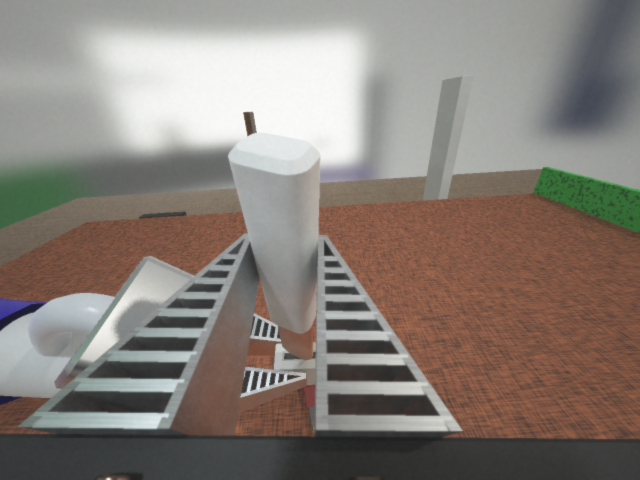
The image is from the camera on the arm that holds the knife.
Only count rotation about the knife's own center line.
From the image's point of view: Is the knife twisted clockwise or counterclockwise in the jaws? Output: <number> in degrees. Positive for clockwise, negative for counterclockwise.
21.5
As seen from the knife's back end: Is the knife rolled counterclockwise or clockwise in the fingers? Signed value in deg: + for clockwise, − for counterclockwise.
21.5
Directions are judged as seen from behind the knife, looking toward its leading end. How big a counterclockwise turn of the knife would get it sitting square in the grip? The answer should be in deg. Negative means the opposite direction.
21.5
